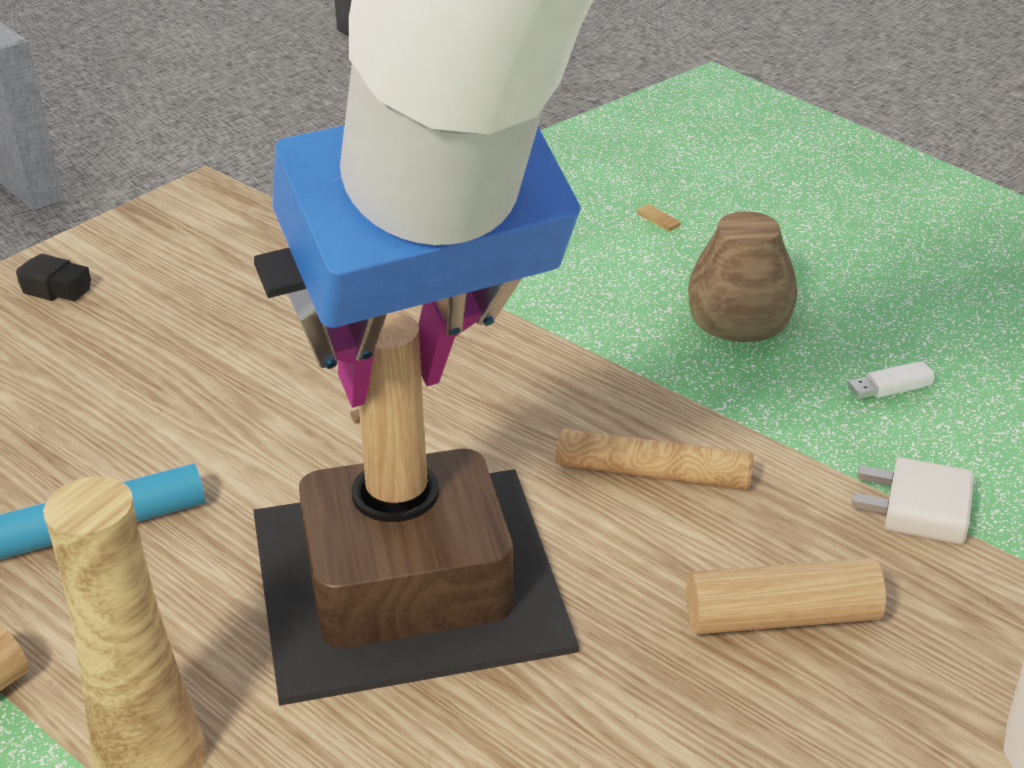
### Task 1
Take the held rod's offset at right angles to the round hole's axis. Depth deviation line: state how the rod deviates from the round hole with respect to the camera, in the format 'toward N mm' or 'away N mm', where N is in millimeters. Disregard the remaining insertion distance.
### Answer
toward 5 mm

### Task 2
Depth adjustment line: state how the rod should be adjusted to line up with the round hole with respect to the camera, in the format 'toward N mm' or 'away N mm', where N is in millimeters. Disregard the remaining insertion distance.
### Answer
away 5 mm

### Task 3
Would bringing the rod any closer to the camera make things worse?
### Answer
Yes

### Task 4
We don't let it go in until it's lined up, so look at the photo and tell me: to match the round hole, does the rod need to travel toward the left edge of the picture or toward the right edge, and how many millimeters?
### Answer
Toward the left edge, 1 mm
